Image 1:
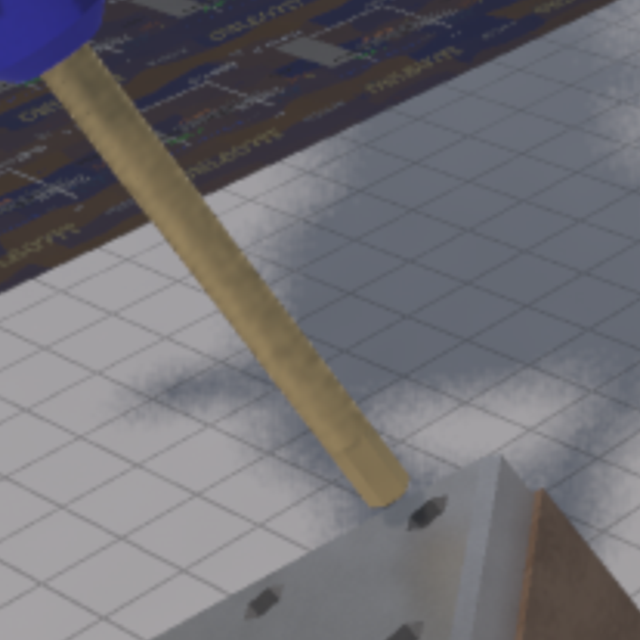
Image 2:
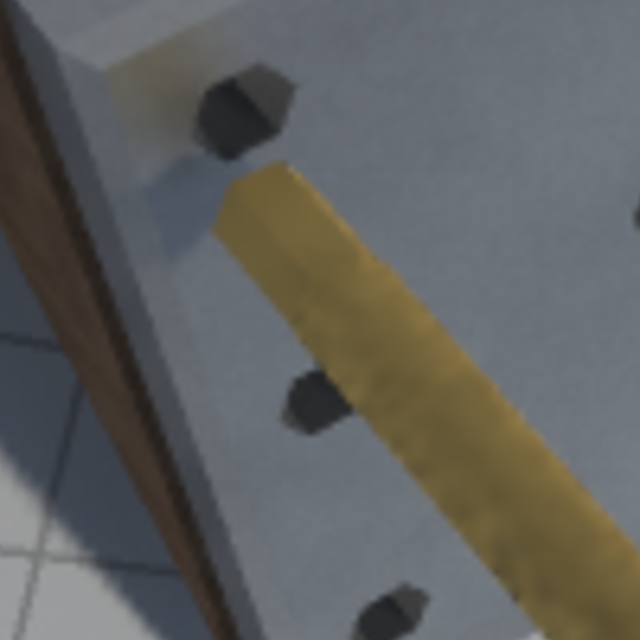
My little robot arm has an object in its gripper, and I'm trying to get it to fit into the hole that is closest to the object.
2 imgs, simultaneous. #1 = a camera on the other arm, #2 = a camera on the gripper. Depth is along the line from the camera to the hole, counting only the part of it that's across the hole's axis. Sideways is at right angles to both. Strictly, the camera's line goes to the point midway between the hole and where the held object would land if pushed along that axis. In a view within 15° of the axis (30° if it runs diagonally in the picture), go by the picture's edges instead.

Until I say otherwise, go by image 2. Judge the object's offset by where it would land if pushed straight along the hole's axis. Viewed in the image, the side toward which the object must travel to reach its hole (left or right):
Right
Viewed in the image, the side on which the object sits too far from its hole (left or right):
Left
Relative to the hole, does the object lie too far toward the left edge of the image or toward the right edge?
It lies too far toward the left edge.
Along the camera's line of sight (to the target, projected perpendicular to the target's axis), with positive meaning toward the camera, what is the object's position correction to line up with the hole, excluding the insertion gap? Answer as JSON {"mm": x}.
{"mm": 2}
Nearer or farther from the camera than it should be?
farther
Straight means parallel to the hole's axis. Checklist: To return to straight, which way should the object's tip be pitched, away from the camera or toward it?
The tip should be pitched 3° toward the camera.
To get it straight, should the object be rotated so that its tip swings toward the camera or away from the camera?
Toward the camera
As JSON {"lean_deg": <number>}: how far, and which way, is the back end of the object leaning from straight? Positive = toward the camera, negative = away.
{"lean_deg": 3}
